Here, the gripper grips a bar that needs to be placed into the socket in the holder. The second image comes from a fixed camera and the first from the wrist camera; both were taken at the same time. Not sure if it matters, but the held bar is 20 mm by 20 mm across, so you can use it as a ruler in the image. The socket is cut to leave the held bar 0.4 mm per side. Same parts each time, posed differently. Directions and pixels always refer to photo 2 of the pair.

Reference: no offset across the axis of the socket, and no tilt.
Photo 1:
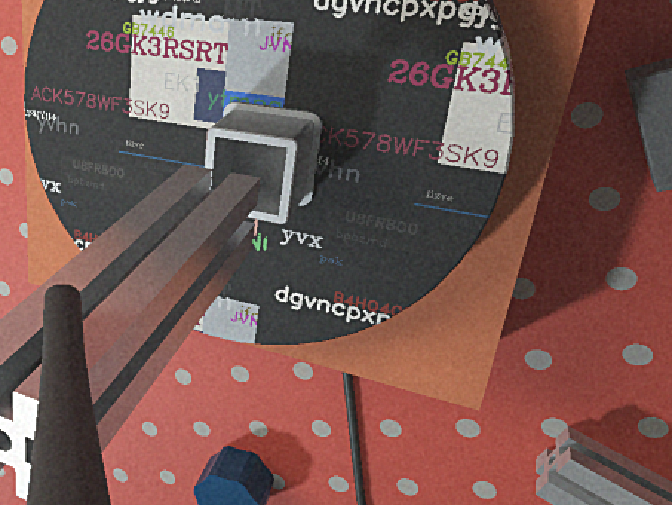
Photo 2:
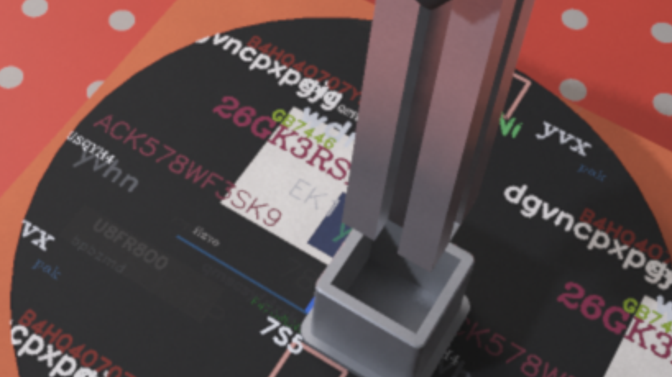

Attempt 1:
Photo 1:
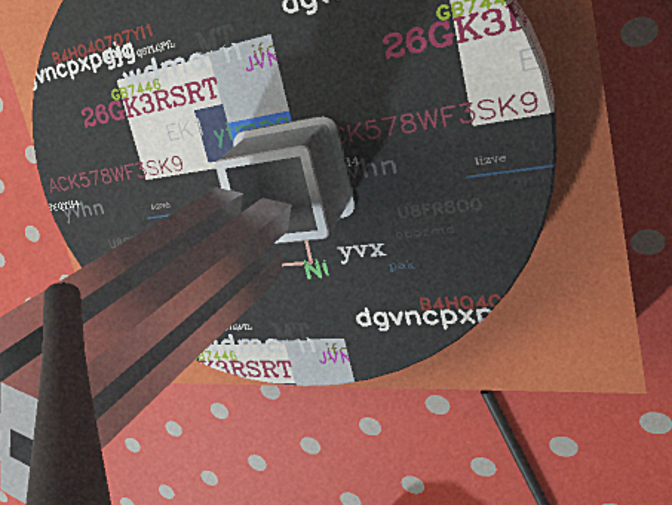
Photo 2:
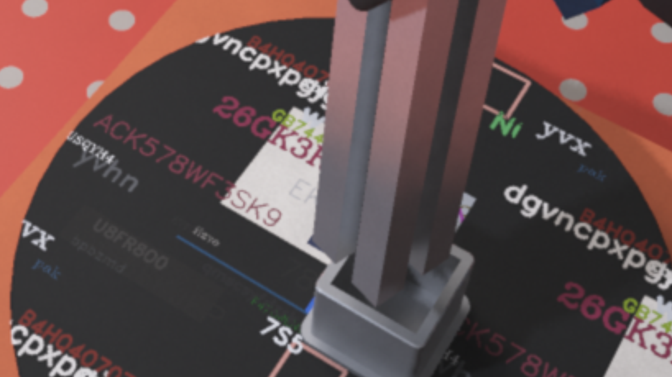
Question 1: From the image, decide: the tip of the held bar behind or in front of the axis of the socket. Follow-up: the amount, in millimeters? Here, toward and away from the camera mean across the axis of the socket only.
In front, 2.9 mm

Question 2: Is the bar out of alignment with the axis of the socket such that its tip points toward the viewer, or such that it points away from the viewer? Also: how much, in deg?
Toward, 6°

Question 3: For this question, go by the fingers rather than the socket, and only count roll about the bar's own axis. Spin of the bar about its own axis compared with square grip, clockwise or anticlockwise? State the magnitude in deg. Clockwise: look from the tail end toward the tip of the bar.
0°

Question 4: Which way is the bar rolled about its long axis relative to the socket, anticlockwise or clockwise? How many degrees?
Clockwise, 20°
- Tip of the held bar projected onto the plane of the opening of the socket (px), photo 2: (374, 278)

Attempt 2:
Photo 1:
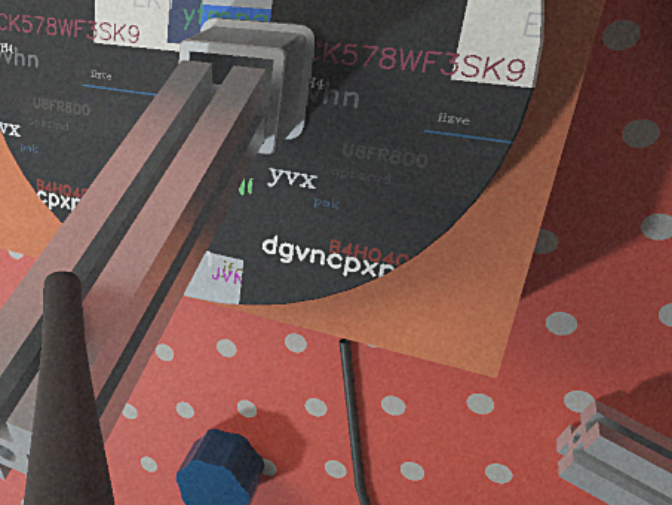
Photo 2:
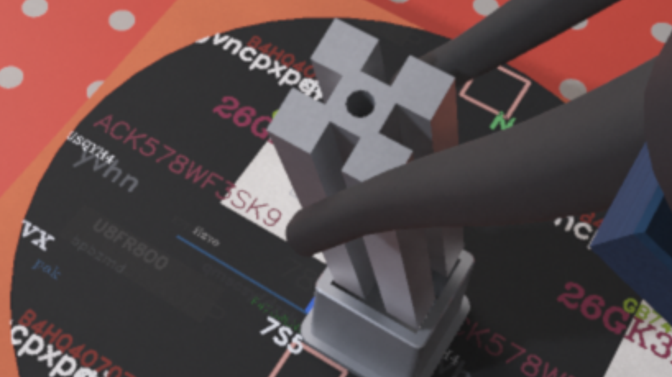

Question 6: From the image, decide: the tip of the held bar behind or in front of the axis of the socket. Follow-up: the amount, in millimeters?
In front, 0.1 mm

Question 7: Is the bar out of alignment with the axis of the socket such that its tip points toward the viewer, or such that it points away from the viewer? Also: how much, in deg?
Away, 18°

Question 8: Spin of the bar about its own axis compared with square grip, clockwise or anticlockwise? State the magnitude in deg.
0°

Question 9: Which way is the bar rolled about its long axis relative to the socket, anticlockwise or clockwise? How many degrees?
0°
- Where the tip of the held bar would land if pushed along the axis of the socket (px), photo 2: (397, 272)
